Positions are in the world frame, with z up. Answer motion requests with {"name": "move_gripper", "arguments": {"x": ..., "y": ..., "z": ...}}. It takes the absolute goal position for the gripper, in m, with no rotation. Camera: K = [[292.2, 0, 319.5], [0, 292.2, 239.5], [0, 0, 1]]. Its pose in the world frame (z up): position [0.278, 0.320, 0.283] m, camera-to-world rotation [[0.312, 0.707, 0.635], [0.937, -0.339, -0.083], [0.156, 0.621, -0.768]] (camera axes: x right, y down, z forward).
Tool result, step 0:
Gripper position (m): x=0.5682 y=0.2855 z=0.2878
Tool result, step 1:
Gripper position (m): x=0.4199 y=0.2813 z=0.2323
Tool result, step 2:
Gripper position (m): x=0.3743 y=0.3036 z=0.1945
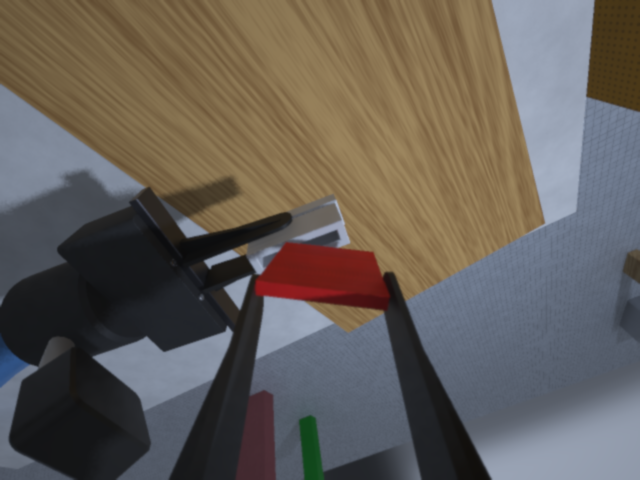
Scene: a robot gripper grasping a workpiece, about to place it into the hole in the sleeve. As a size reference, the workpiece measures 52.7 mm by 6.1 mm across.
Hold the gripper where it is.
{"name": "move_gripper", "arguments": {"x": 0.3743, "y": 0.3036, "z": 0.1945}}
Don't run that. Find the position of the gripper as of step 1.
x=0.4199 y=0.2813 z=0.2323
